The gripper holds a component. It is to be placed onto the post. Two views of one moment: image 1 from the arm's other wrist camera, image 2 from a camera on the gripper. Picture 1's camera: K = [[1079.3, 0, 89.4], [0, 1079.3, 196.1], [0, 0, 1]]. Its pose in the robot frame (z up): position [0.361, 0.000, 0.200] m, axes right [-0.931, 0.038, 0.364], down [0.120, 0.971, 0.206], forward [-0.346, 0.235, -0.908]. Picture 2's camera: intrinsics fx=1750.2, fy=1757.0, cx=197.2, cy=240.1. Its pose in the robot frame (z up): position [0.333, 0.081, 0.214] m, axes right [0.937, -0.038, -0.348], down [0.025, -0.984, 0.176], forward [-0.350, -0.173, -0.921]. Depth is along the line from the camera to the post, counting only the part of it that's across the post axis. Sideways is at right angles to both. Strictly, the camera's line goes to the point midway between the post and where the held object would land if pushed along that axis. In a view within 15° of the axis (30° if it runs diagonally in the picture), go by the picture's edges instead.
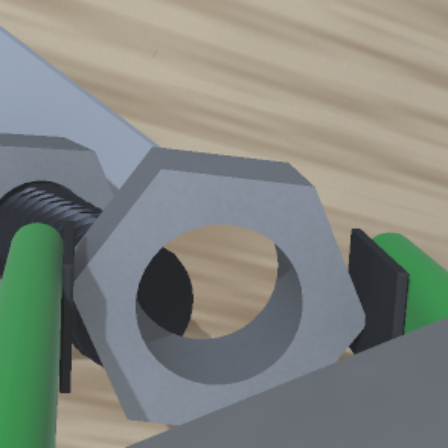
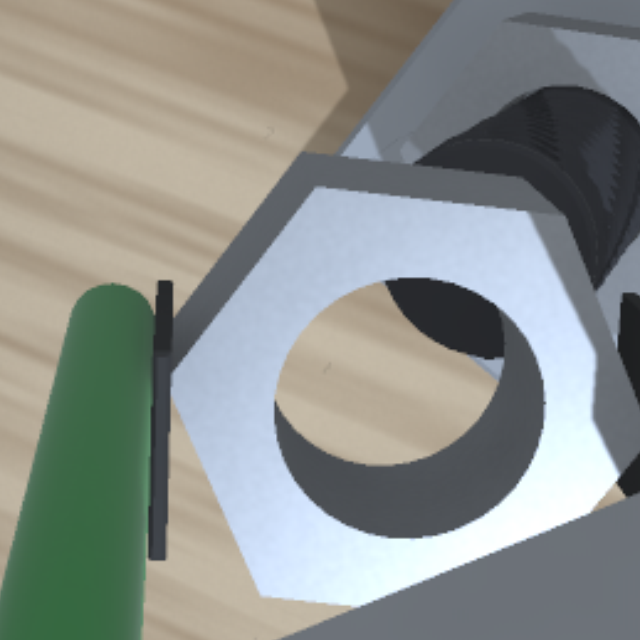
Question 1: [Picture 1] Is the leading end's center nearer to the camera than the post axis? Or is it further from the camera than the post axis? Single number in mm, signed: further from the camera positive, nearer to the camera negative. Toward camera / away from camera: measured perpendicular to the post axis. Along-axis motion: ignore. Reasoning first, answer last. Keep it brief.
Picture 1: leading end at (203, 268), post at (135, 309)
Picture 2: leading end at (384, 350), post at (484, 250)
Let g be the gap along the axis, d the offset away from picture 1's camera, and s the offset downward in picture 1
s ≈ -10.1 mm
In picture 1 it looks 4.2 mm out along the axis: 0.5 g + 0.86 d + 0.06 s = 4.2
In picture 2 it looks 0.4 mm across the axis (down is positive): -0.99 d - 0.14 s = 0.4
Solving: g = 7.9 mm, d = 1.0 mm
=> 1.0

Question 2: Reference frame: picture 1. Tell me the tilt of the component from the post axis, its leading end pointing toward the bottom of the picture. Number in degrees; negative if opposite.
-11

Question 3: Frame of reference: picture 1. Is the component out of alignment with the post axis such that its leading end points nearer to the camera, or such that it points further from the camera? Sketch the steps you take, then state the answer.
Leading end at (203, 268)
10 mm back along its center line: (212, 289)
If it were straight, that would be at (239, 289)
The difference has a component of 19.5 px nearer to the camera
At about 6.57 px/mm, that's 19.5 / 6.57 = 3.0 mm
Its tail end leans asin(3.0 / 10) = 17° that way, so its leading end points further from the camera
=> Further
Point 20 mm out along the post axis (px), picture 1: (198, 356)
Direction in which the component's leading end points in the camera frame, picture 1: [-0.01, -0.20, 0.98]
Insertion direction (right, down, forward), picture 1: [-0.36, -0.21, 0.91]
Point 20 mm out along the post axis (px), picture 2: (432, 298)
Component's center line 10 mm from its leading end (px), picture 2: (398, 383)
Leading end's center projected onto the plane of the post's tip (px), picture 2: (406, 329)
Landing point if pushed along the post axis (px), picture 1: (178, 253)
